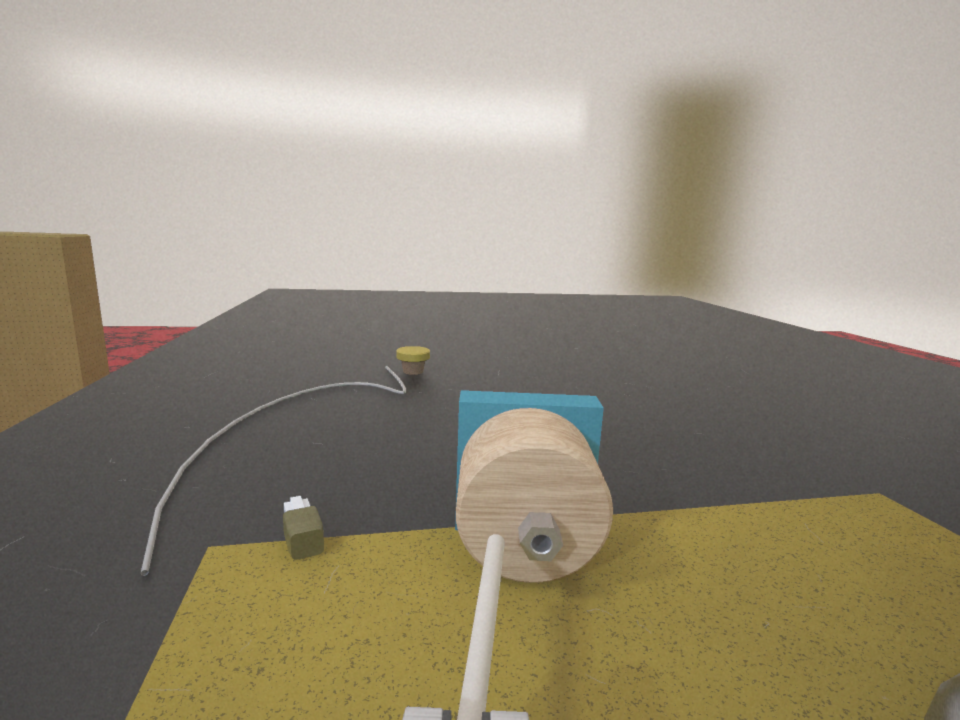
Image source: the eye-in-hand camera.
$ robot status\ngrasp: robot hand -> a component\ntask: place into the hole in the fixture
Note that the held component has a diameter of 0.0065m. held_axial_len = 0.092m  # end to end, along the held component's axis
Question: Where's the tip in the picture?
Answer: [496, 542]
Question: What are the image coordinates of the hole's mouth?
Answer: [541, 544]
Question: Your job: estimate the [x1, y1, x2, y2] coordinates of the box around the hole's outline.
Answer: [531, 535, 551, 553]
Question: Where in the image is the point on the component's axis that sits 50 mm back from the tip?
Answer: [481, 641]
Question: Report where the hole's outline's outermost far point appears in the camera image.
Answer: [542, 553]
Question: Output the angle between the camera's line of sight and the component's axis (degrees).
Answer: 33 deg
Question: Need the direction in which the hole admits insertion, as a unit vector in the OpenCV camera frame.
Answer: [0.02, -0.25, 0.97]
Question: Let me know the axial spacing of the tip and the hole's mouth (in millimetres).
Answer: 8.2 mm
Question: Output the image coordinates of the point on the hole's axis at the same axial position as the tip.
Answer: [543, 556]
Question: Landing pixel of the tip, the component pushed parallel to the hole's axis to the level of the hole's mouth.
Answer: [495, 529]
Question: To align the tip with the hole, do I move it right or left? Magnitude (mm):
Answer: Right, 17.4 mm
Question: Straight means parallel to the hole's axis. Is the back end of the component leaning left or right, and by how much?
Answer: Left, 6°
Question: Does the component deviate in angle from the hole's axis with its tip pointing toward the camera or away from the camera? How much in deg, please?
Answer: Away, 1 deg
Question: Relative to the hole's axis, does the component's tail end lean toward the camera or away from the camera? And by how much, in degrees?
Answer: Toward, 1 deg
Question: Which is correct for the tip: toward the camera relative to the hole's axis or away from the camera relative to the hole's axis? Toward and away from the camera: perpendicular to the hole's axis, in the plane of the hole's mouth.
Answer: Toward
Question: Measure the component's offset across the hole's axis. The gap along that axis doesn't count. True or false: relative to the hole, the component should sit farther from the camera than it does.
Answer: True
